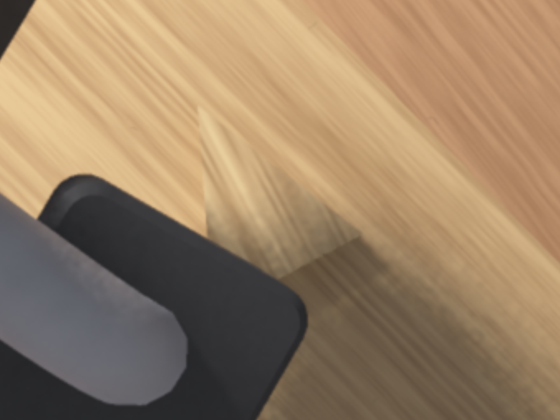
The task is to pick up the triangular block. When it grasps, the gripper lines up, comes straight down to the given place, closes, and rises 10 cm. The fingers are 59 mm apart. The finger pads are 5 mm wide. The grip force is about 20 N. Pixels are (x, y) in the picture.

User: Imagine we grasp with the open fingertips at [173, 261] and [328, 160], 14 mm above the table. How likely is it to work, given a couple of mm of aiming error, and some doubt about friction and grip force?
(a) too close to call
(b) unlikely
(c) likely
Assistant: a
